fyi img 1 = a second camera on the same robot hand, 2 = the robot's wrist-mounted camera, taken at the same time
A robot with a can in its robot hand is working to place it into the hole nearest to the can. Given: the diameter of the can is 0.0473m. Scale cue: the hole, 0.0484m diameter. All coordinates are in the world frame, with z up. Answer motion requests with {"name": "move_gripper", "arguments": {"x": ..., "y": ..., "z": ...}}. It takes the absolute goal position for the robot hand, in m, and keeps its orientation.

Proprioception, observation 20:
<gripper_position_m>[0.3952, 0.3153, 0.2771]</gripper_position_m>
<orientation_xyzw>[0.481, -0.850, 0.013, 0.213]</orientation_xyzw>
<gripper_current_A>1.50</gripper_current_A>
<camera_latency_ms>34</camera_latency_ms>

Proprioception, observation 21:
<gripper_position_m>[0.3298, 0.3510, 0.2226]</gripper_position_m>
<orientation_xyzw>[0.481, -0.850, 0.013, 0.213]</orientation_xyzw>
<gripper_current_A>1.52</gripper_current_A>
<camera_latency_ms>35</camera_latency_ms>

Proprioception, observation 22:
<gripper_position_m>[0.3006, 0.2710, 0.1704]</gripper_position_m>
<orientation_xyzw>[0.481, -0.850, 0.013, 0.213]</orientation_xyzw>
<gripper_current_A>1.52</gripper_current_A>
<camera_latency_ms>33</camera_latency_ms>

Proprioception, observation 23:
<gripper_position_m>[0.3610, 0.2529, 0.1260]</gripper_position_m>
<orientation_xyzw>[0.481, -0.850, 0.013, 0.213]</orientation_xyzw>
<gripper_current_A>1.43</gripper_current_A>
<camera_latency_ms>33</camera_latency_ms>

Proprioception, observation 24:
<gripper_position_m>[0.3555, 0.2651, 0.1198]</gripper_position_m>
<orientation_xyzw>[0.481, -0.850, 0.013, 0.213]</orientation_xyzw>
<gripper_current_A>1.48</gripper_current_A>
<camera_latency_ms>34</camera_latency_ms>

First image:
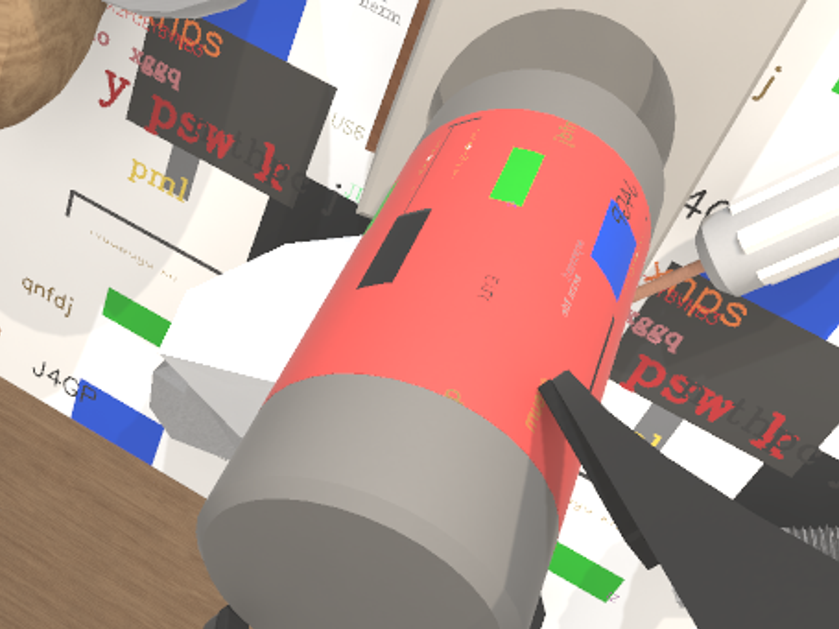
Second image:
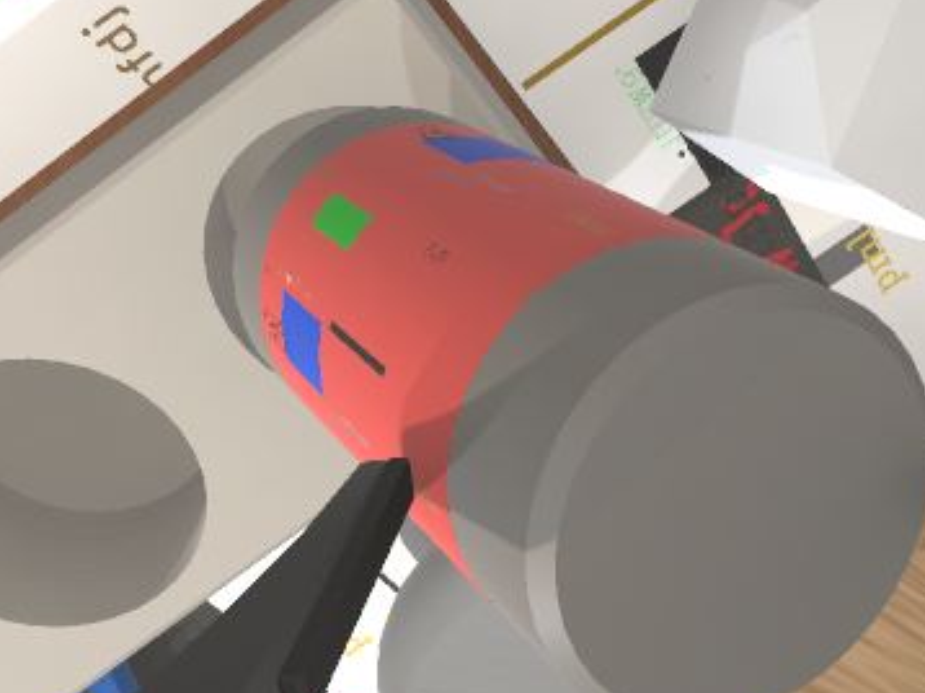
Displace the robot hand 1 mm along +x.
{"name": "move_gripper", "arguments": {"x": 0.3565, "y": 0.2651, "z": 0.1198}}
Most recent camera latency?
34 ms
